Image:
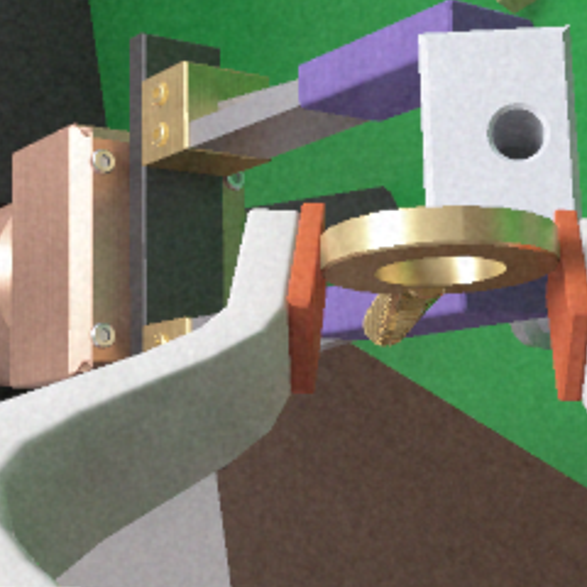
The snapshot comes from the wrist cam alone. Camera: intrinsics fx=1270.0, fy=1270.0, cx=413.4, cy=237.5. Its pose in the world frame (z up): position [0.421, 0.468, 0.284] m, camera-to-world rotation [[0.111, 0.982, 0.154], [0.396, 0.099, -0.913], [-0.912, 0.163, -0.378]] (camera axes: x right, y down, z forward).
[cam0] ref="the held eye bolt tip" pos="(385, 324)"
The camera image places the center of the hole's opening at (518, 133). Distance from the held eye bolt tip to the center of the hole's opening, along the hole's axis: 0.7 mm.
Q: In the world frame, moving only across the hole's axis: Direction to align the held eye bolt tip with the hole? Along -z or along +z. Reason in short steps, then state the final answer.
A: Move right ≈ 17.8 mm, along [0.10, 0.43, -0.90]
Move down in the image ≈ -25.6 mm, along [0.94, 0.25, 0.22]
z: 17.8 × -0.9 + -25.6 × 0.22 = -21.7 mm
=> -z
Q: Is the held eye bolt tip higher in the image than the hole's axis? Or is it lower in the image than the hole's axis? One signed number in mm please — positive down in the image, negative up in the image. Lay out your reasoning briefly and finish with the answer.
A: Tip at (385, 324), hole at (518, 133)
Gap along the axis ≈ 0.7 mm
Pushed straight in, it lands at (385, 324)
Its miss has a component of 190.7 px down in the image
Scale that way ≈ 7.44 px/mm
Offset = 190.7 / 7.44 = 25.6 mm
=> 25.6
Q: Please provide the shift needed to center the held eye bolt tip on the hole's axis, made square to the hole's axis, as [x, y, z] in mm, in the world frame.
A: [-22.4, 1.3, -21.6]
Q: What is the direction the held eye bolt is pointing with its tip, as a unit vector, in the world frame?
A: [0.37, -0.91, -0.18]
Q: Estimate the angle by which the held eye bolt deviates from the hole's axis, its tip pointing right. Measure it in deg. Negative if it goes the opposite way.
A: -12
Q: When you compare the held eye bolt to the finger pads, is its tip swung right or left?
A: Left
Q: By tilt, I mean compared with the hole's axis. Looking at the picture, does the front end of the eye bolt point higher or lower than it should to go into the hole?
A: lower
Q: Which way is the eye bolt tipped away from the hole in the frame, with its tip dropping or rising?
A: dropping
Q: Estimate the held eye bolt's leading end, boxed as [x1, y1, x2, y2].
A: [363, 302, 406, 346]
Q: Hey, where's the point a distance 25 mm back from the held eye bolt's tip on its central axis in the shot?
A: (415, 284)
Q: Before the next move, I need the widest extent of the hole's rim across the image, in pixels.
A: 53
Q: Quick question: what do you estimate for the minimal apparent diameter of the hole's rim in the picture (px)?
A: 51
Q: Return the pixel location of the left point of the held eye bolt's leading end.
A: (363, 323)
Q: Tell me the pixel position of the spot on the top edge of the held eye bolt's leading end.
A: (384, 302)
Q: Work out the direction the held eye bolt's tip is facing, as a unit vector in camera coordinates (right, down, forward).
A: [-0.16, 0.24, 0.96]
